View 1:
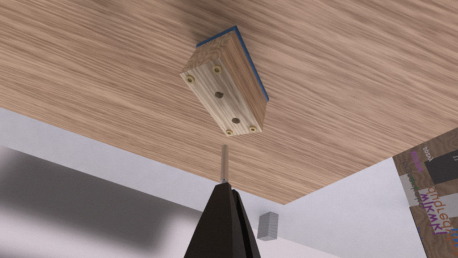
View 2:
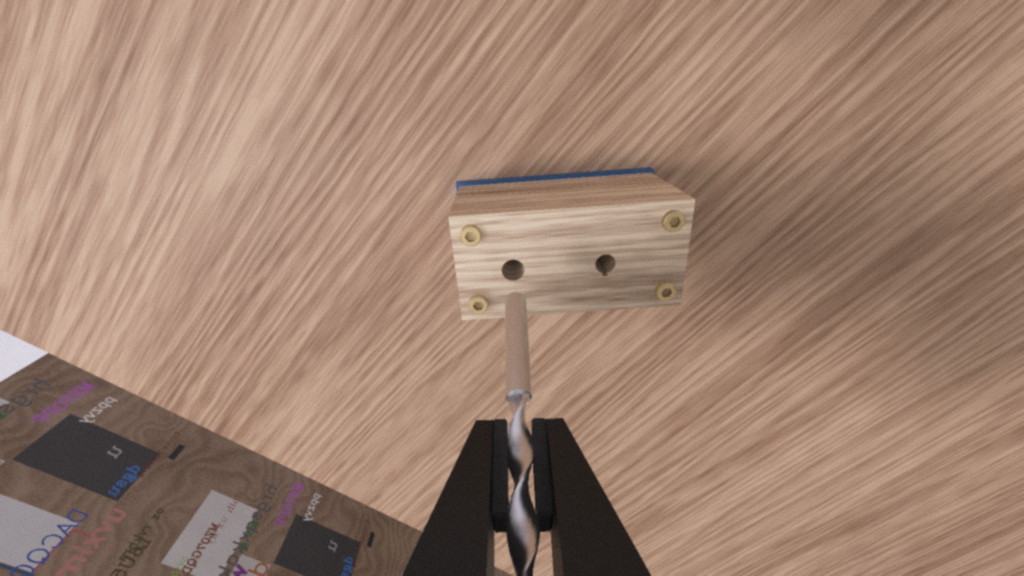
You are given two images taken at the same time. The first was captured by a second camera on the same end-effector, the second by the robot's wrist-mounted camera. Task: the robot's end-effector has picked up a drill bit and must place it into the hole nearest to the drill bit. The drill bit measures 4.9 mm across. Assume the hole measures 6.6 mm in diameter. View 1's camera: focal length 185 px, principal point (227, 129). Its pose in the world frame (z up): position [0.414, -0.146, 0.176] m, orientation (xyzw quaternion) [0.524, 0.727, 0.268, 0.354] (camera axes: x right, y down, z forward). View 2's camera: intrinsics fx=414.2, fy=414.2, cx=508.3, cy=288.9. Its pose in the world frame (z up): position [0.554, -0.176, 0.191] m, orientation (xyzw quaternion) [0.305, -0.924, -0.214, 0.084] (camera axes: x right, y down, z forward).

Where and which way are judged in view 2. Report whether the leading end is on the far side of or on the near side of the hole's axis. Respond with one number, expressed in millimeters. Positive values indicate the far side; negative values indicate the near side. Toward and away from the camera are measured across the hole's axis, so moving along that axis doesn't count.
-3

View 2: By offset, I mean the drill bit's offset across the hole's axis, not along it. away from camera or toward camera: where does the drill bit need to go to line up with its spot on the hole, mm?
away from camera, 3 mm

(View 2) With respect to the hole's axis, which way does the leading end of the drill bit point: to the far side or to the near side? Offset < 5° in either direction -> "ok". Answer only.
Near side

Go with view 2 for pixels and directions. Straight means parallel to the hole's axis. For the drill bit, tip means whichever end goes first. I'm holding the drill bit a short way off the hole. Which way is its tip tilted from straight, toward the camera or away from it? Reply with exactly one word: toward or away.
toward

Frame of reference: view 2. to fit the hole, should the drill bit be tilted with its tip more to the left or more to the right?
left

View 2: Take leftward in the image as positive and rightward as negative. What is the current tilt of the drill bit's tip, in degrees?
-2°
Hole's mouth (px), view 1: (235, 120)
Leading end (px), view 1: (224, 146)
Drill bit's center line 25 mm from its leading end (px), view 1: (224, 178)
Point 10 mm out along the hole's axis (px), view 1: (233, 130)
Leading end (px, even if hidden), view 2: (515, 298)
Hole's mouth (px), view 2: (513, 270)
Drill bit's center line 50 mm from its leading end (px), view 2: (523, 538)
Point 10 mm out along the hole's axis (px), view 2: (514, 285)
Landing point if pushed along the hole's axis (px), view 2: (512, 259)
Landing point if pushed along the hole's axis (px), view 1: (232, 121)

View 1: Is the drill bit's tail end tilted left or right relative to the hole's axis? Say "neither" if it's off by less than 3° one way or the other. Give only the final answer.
Right

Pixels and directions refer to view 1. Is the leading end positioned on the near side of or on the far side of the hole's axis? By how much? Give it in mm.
Far side, 2 mm

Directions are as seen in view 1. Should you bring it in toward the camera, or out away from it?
In toward the camera
